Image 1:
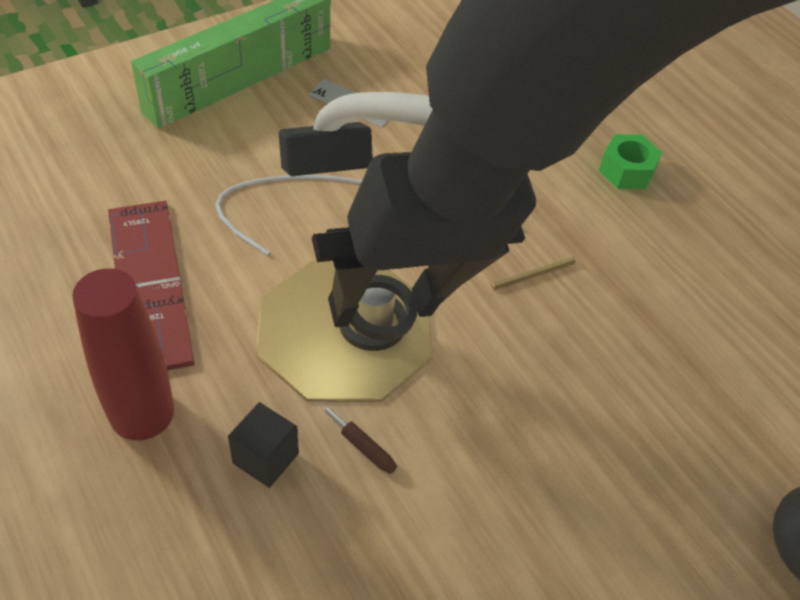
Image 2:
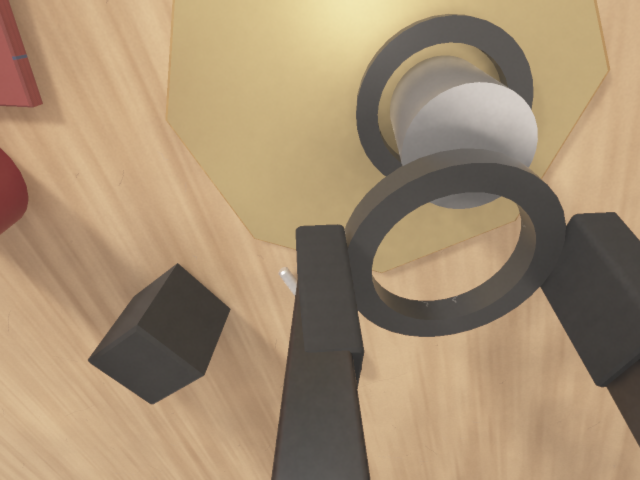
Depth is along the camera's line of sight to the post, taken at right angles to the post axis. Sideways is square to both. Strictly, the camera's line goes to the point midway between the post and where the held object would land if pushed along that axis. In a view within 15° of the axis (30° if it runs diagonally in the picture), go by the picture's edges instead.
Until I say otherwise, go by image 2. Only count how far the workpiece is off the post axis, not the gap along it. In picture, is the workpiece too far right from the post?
No
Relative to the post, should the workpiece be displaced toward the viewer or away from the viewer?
Toward the viewer
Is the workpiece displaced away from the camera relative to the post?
Yes
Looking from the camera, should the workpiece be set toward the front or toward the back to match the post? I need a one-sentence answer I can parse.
It should be set toward the front.
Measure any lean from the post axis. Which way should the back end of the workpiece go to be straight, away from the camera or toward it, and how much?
Toward the camera, 8 degrees.
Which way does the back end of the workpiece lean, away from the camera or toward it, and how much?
Away from the camera, 8 degrees.
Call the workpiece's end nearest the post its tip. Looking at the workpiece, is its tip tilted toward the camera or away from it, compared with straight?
toward
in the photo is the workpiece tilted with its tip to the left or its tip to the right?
left
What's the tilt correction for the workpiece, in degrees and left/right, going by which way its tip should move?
5° right
